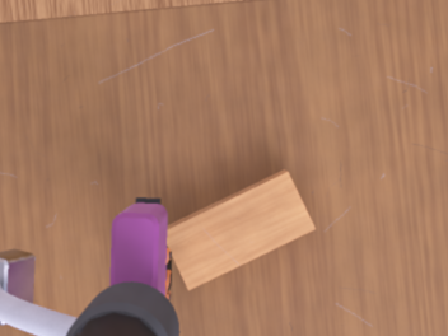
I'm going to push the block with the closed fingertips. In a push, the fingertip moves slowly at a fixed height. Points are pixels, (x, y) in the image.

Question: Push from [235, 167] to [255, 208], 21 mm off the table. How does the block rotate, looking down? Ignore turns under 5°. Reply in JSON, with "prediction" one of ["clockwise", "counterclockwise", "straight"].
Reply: {"prediction": "clockwise"}

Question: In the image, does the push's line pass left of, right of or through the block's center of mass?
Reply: Right of it

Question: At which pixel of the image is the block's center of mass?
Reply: [238, 227]

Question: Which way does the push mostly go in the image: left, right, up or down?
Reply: down
